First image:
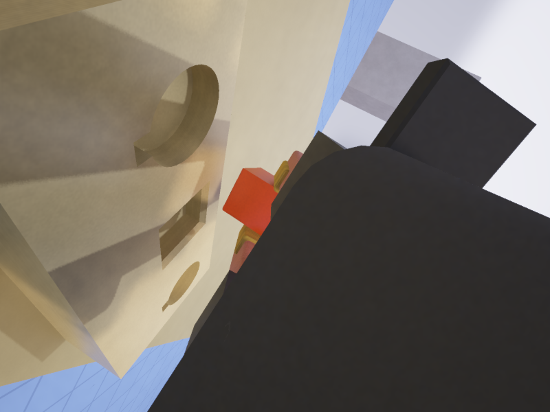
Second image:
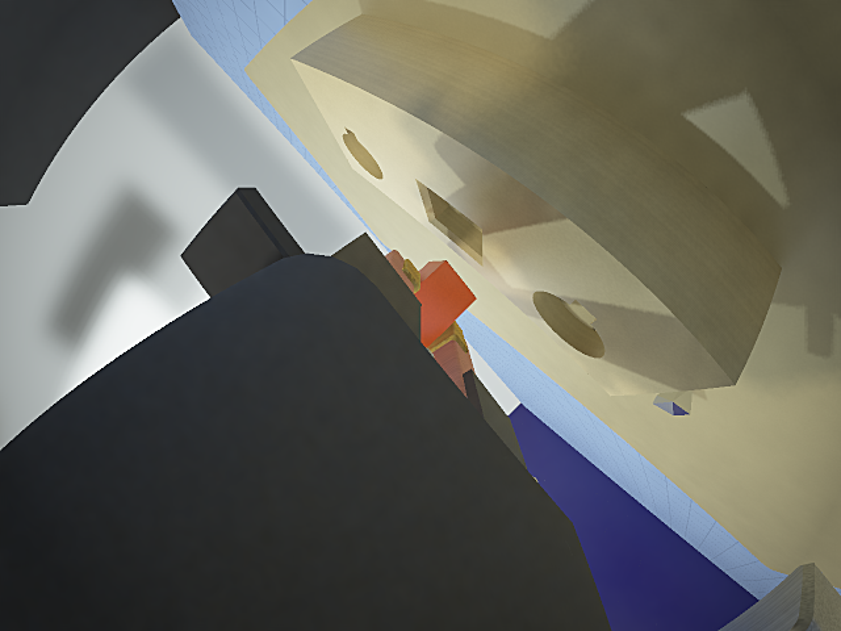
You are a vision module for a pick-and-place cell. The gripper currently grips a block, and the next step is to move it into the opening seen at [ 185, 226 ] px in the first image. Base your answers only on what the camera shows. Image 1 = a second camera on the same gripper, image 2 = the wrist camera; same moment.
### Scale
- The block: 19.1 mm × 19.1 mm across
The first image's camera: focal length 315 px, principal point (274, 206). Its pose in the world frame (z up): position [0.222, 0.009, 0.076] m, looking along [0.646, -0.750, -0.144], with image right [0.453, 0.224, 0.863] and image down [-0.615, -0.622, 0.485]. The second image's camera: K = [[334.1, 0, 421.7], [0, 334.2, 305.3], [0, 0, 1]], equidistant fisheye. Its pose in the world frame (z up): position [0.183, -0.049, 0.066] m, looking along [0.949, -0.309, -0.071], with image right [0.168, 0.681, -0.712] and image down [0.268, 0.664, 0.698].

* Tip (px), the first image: (241, 187)
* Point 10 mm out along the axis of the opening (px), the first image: (207, 239)
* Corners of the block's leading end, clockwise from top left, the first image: (242, 168), (259, 167), (240, 202), (222, 208)
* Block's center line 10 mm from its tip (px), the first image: (261, 199)
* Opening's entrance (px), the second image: (451, 224)
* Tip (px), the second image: (452, 278)
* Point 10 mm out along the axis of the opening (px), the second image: (430, 244)
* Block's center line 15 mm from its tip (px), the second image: (425, 304)
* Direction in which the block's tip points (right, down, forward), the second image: [0.72, -0.68, 0.15]
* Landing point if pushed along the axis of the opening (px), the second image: (466, 264)
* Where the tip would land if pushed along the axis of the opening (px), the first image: (225, 178)
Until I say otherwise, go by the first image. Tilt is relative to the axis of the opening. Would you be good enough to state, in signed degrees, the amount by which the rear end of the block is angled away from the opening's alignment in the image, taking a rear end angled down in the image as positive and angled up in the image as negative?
+3°
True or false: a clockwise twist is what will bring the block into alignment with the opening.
False
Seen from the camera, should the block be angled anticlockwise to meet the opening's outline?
Yes
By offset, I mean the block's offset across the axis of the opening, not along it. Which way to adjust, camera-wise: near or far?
Near.
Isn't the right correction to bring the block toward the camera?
Yes
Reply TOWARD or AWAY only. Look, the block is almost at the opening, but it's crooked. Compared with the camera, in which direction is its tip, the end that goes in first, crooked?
AWAY
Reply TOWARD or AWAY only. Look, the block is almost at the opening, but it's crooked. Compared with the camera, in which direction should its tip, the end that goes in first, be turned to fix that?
TOWARD
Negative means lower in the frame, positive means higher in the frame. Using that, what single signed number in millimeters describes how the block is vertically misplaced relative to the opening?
+24.6 mm
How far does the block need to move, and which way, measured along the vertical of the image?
24.6 mm toward the bottom
